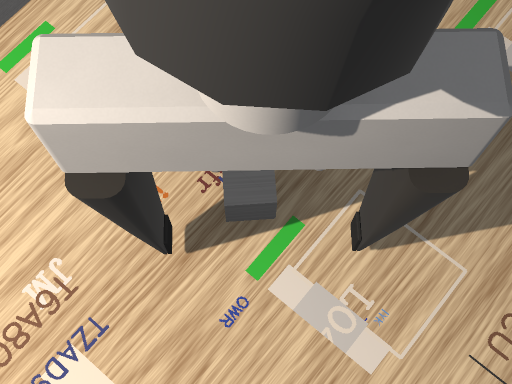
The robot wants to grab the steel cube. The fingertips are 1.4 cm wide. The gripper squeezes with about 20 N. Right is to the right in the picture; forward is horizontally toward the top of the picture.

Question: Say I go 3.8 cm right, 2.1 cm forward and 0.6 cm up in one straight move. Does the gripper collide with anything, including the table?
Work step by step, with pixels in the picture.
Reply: Path of the gripper's tip: [261, 238] to [336, 196]
Height above the table: 1.2 cm to 1.9 cm
After 3.1 cm, a finger hits the steel cube at [223, 191].
Answer: Yes
